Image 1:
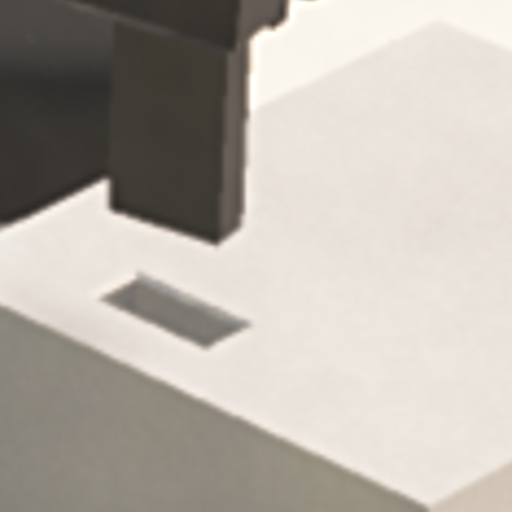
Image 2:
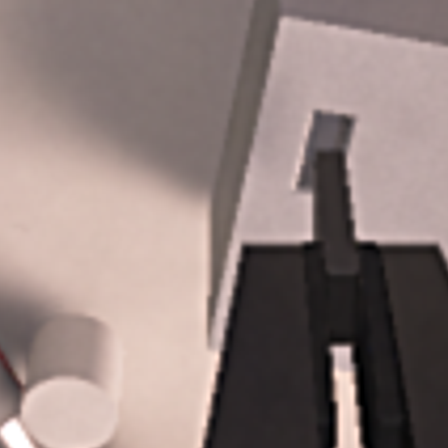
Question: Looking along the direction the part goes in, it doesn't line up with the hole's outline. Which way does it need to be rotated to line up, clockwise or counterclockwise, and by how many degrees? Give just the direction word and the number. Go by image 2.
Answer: clockwise 10.6
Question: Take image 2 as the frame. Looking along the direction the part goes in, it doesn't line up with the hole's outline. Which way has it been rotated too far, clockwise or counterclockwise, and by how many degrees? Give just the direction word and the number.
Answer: counterclockwise 10.6
